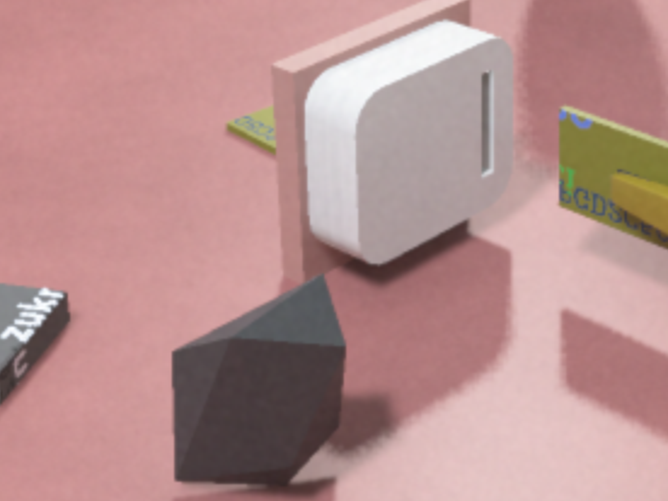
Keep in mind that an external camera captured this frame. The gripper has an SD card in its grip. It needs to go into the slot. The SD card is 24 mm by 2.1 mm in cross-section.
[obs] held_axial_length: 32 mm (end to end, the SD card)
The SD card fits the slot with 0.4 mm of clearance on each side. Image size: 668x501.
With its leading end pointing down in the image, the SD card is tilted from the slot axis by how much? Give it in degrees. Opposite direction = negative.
0
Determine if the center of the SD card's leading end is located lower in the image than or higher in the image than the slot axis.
lower
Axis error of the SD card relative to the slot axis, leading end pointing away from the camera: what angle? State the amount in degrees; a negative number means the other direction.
1
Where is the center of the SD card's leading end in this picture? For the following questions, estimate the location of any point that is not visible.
(561, 156)
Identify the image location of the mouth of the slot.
(487, 124)
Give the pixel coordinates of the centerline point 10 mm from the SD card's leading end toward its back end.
(596, 169)
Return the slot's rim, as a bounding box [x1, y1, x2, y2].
[483, 72, 491, 174]
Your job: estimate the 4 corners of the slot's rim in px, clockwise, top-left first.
(483, 76), (491, 72), (491, 170), (483, 174)
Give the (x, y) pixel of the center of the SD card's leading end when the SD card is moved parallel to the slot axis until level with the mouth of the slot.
(485, 128)
